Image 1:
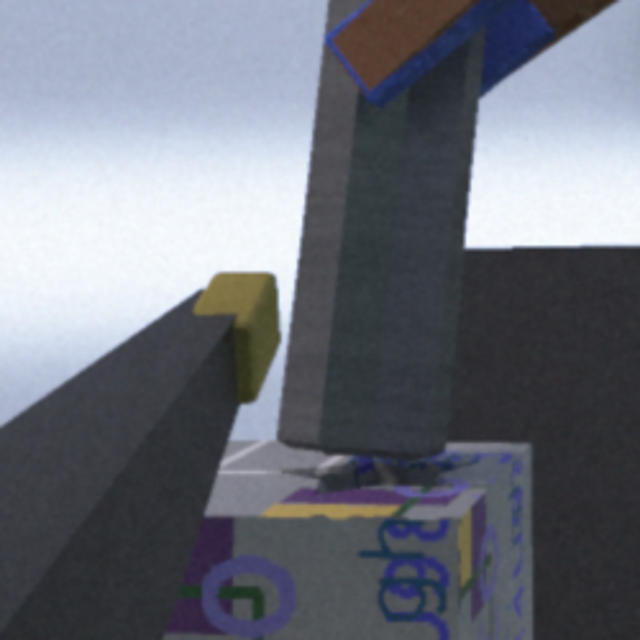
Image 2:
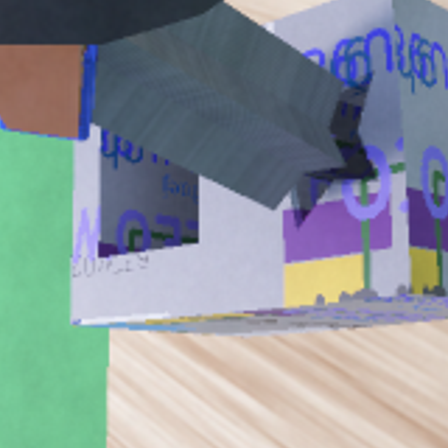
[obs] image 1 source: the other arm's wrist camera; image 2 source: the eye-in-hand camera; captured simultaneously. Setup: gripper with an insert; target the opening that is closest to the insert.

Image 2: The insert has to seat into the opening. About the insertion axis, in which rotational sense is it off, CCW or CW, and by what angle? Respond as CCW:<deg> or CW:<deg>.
CCW:3.9
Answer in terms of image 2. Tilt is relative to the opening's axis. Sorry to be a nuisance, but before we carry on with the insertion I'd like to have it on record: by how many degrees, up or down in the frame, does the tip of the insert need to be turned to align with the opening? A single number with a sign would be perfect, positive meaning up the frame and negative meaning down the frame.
+9.6°
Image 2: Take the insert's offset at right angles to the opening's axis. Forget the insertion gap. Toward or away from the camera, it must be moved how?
Toward the camera
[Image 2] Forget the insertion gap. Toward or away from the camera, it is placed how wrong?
Too far away from the camera
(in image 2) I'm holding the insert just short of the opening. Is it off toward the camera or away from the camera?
It's off away from the camera.
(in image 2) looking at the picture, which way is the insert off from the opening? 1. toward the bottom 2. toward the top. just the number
1
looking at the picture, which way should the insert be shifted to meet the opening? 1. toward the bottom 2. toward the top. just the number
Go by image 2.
2
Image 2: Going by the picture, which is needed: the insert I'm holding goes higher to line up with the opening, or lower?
higher
